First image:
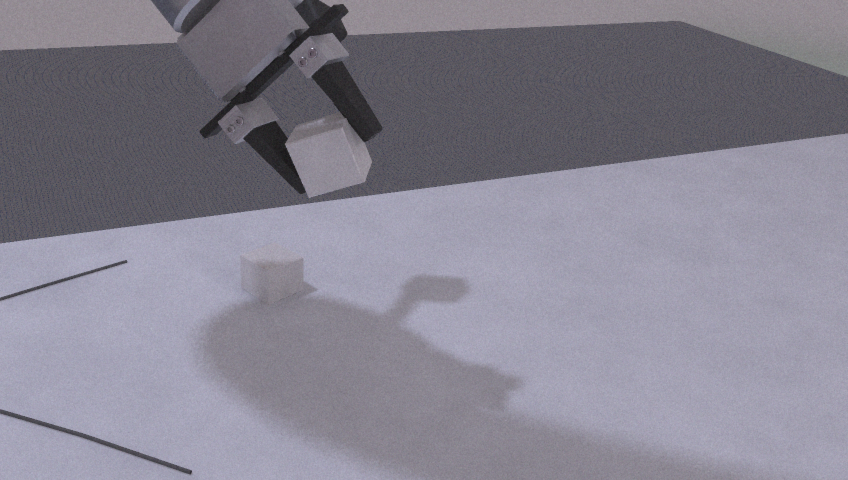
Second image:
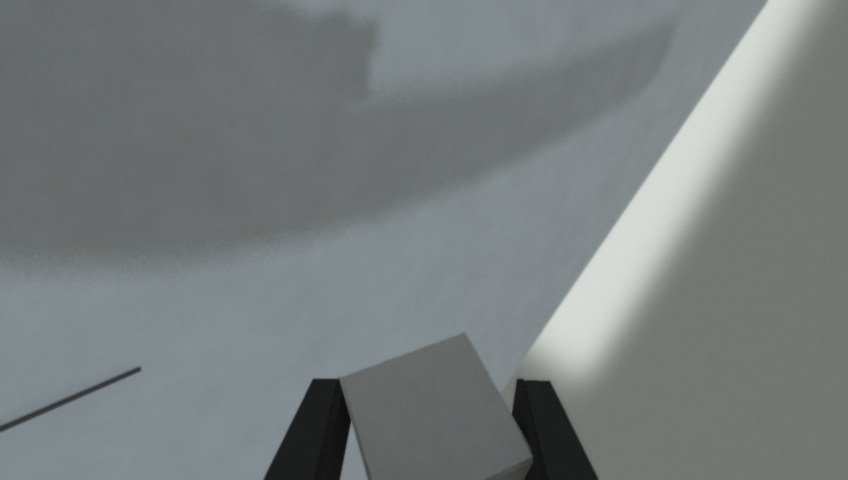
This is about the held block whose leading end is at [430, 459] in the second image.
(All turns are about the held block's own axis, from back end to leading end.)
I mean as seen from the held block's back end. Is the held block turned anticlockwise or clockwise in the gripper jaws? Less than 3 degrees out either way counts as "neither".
anticlockwise
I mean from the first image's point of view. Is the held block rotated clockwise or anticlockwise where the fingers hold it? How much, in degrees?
23 degrees clockwise
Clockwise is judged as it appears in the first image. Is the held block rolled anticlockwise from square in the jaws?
no
